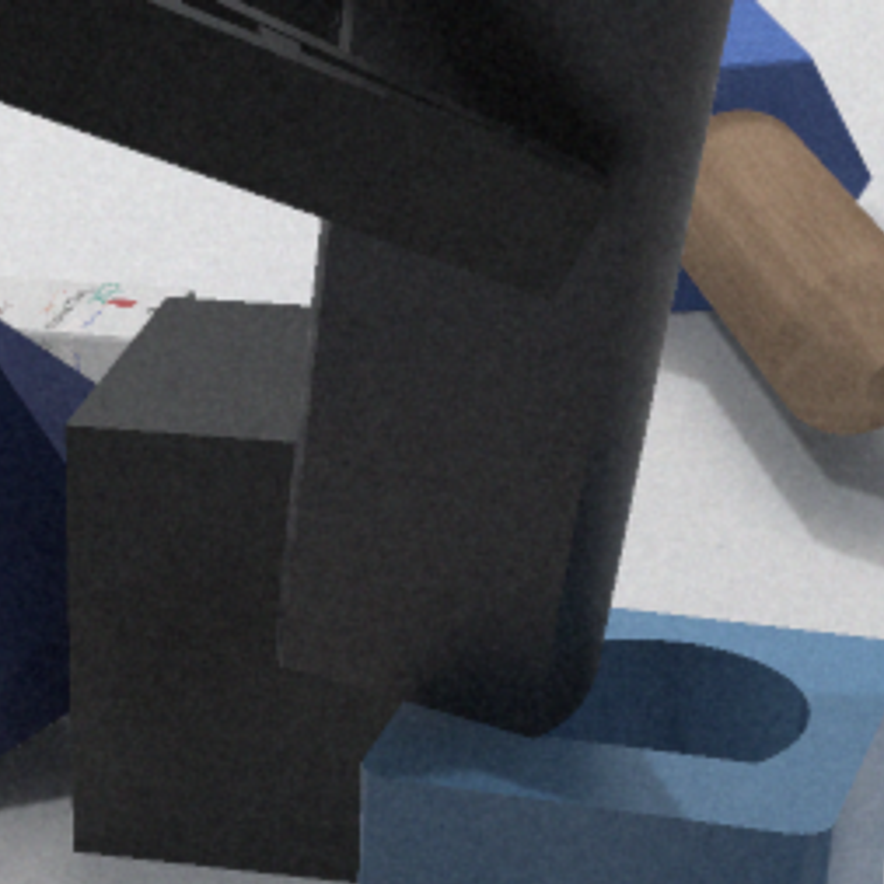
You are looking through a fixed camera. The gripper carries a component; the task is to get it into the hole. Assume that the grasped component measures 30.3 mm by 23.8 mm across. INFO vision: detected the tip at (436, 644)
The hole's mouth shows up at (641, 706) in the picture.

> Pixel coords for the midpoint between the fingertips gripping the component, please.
(545, 170)
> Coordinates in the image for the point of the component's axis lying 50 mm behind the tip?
(506, 191)
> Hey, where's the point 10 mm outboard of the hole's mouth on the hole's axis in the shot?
(649, 607)
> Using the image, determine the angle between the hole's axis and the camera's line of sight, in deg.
65°
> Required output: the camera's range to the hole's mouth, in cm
35.5 cm
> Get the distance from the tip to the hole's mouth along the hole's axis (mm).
4.9 mm
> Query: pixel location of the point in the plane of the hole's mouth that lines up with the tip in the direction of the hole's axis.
(434, 691)
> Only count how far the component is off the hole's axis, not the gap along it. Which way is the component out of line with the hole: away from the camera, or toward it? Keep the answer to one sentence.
It is out of line away from the camera.
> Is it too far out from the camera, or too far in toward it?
Too far out from the camera, 2.1 mm.
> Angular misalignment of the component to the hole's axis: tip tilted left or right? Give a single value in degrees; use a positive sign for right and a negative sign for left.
-5
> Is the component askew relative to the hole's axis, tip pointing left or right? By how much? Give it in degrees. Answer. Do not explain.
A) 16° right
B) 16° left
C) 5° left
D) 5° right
C
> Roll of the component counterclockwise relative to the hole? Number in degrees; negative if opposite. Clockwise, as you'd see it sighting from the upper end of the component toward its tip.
-2
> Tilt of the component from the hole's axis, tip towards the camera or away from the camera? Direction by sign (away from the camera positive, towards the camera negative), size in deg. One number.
17
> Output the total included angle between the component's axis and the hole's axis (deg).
18°
